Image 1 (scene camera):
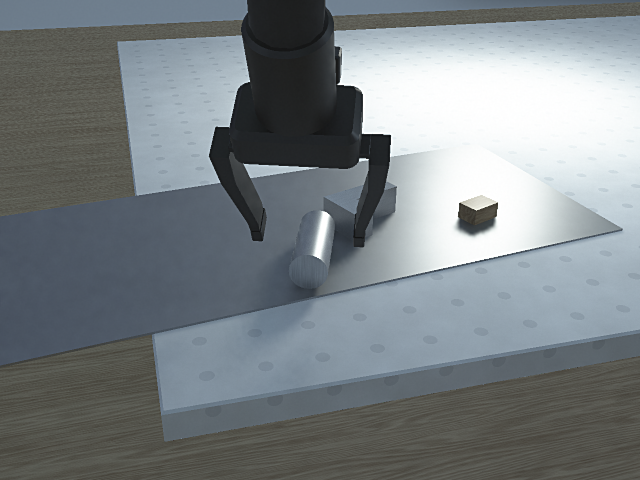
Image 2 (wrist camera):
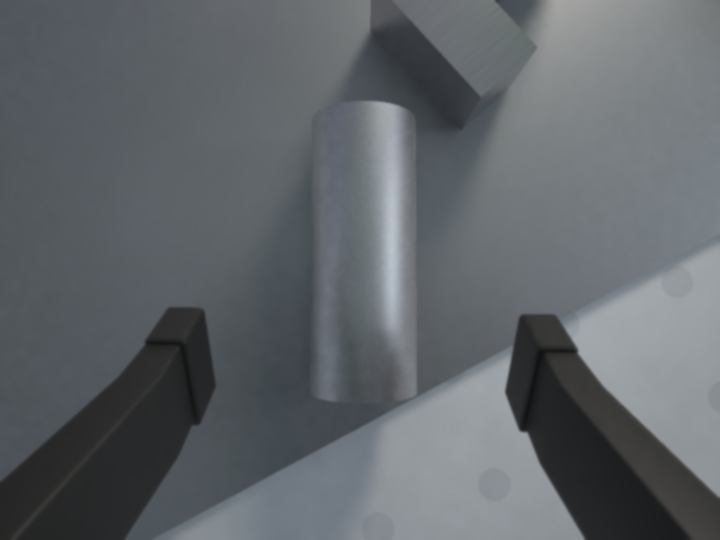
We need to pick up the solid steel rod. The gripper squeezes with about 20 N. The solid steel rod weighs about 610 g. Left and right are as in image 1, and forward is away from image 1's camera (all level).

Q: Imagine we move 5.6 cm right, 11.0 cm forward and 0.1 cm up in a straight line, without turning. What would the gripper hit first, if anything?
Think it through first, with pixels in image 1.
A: Path of the gripper's tip: [309, 231] to [367, 180]
Height above the table: 4.8 cm to 4.8 cm
Nothing is in the way.
Answer: Nothing
